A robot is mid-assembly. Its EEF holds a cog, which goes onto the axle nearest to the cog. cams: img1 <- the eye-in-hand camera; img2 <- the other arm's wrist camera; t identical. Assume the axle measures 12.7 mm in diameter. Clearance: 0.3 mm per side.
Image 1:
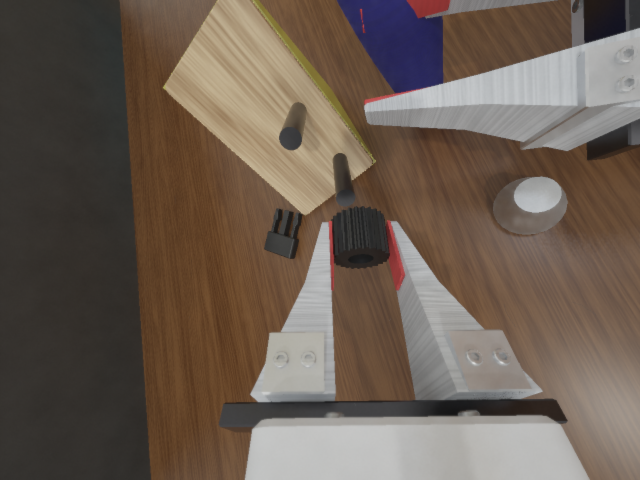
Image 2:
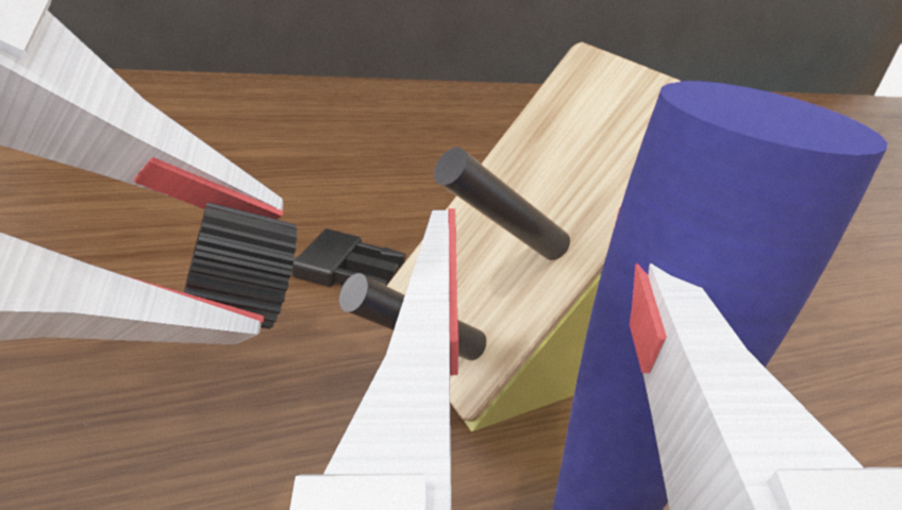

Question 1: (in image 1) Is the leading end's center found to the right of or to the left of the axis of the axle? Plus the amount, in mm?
Right, 4.6 mm

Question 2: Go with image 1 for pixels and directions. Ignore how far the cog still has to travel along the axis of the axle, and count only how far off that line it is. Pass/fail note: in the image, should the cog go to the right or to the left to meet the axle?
To the left

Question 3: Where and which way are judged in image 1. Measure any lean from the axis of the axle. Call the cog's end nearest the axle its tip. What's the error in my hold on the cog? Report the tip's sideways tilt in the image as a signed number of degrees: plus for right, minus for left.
4°

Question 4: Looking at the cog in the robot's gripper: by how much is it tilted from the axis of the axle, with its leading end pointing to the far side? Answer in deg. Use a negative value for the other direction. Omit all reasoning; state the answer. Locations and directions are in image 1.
-23
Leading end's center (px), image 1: (357, 221)
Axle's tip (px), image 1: (345, 198)
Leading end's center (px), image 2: (281, 276)
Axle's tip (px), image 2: (353, 292)
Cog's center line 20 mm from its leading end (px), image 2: (205, 259)
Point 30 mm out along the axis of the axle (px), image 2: (273, 257)
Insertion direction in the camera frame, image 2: [0.63, 0.37, 0.69]
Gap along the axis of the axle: 26.8 mm
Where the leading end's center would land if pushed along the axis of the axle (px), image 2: (353, 305)
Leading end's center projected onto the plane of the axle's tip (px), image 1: (352, 197)

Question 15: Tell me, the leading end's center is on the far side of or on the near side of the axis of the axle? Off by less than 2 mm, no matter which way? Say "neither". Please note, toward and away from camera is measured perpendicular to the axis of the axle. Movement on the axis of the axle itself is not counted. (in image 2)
Near side

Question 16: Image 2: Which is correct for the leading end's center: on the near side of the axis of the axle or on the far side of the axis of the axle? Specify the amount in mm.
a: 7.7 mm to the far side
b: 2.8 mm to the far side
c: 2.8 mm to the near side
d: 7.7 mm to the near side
c
